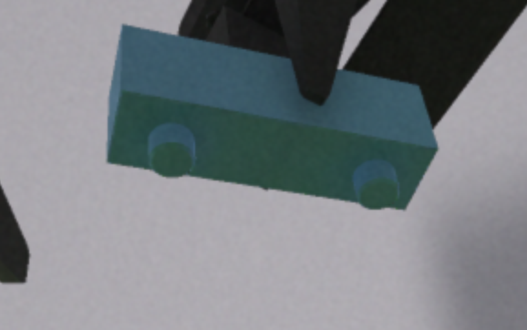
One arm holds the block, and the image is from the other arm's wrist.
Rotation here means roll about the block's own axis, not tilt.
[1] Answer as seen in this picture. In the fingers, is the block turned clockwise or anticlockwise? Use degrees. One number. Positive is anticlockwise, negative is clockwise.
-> 13
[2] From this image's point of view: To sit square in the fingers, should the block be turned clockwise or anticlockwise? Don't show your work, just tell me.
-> Clockwise
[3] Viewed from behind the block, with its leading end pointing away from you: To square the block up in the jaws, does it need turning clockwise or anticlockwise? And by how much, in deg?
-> Anticlockwise, 13°
